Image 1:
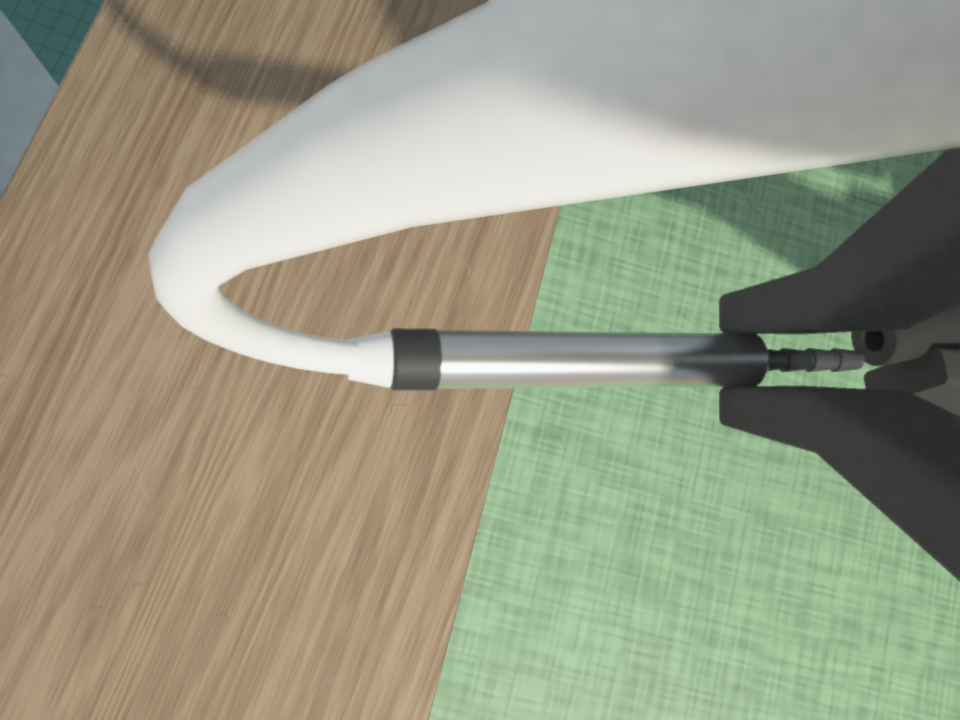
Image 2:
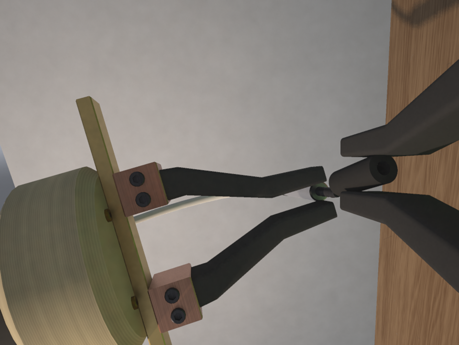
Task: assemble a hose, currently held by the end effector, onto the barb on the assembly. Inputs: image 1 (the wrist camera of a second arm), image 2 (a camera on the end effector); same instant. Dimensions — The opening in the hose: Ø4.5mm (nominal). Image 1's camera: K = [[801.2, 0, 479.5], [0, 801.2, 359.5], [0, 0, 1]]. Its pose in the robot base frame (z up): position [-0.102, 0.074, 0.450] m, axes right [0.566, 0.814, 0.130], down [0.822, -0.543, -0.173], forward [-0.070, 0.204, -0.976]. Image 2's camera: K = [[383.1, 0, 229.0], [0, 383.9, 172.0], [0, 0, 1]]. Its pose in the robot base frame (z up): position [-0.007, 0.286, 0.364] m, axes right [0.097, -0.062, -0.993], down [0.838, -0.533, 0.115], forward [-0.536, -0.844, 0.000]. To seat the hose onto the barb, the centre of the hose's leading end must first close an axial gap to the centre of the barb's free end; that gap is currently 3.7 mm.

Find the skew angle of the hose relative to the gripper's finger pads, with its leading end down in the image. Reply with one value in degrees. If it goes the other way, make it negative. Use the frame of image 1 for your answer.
+12
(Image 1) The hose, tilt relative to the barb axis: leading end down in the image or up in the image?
down
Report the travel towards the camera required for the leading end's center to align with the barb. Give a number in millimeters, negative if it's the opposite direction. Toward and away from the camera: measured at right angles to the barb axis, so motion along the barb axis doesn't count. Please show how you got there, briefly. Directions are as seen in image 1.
Image 1: leading end at (873, 338), barb at (857, 360)
Image 2: leading end at (340, 183), barb at (337, 193)
Let g be the gap along the axis, d the offset away from image 1's camera, and s the offset downward in image 1
s ≈ -3.7 mm
In image 1 it looks 2.4 mm out along the axis: 0.77 g - 0.63 d - 0.01 s = 2.4
In image 2 it looks 0.7 mm out along the axis: 0.38 g + 0.85 d + 0.37 s = 0.7
Solving: g = 3.7 mm, d = 0.8 mm
Final answer: +0.8
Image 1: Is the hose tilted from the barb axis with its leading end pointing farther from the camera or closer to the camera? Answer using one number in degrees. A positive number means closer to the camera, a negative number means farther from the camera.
+10
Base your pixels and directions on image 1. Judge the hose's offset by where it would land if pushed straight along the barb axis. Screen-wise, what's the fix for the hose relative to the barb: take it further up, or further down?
Take it further down on the screen.
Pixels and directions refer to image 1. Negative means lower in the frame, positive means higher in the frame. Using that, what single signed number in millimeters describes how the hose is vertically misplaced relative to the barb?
+3.7 mm
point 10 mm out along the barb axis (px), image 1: (906, 360)
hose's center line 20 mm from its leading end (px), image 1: (950, 323)
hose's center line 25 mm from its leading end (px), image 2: (380, 169)
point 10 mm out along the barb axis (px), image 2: (348, 194)
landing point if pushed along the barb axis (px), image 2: (336, 183)
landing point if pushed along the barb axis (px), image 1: (854, 338)
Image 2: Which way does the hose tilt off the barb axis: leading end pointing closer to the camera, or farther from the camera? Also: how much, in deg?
closer, 6 deg
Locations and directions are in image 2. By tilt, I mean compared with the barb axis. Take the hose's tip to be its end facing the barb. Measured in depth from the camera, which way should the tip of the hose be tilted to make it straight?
Away from the camera
